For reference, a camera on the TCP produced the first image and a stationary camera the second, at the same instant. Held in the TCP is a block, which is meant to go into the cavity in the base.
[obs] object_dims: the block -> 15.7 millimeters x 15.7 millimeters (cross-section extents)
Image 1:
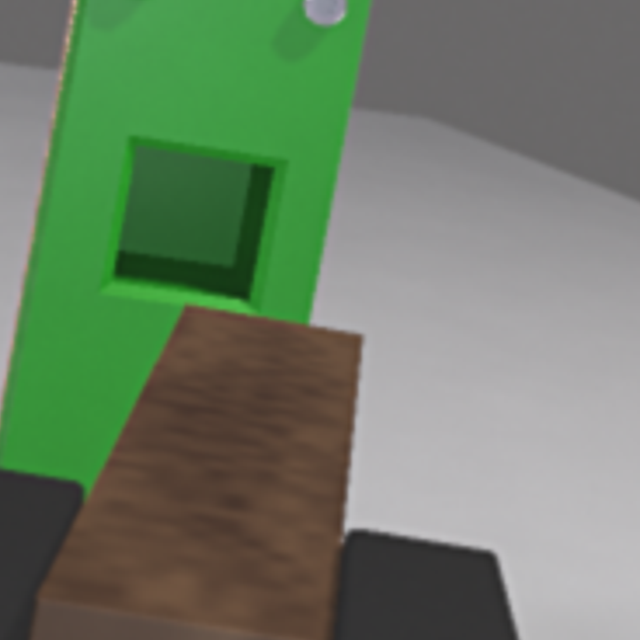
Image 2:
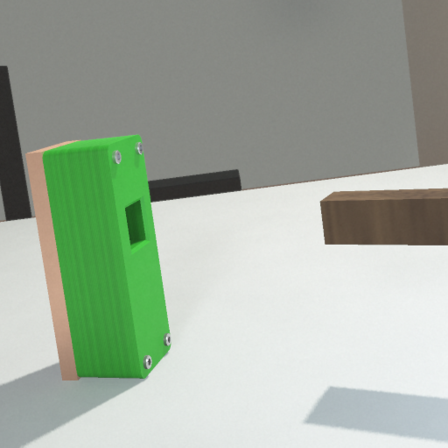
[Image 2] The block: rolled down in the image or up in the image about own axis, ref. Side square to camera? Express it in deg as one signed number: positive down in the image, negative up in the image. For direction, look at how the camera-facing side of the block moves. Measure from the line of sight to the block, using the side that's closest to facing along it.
14
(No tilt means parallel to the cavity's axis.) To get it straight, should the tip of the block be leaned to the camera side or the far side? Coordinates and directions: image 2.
Lean it 10° to the camera side.
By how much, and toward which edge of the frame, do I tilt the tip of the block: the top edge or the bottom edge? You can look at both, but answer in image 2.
3° toward the bottom edge
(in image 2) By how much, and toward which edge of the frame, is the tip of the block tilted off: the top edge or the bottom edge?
3° toward the top edge
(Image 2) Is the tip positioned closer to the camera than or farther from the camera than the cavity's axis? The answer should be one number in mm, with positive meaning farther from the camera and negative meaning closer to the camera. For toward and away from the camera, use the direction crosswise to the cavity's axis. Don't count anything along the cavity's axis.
0
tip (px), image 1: (258, 405)
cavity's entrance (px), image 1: (194, 226)
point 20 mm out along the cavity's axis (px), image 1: (208, 259)
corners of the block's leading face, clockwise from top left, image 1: (186, 302), (363, 334), (330, 507), (153, 477)
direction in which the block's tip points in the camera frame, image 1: [-0.08, -0.07, 0.99]
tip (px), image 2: (329, 217)
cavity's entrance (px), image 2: (137, 224)
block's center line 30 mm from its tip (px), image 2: (413, 216)
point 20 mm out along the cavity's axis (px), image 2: (184, 221)
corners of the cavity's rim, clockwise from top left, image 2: (126, 208), (142, 199), (148, 239), (132, 250)
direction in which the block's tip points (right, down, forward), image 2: [-0.86, 0.06, 0.51]
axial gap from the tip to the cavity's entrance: 76 mm
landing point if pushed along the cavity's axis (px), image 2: (138, 228)
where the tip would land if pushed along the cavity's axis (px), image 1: (190, 240)
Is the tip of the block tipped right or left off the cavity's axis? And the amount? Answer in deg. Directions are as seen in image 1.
right, 10 degrees
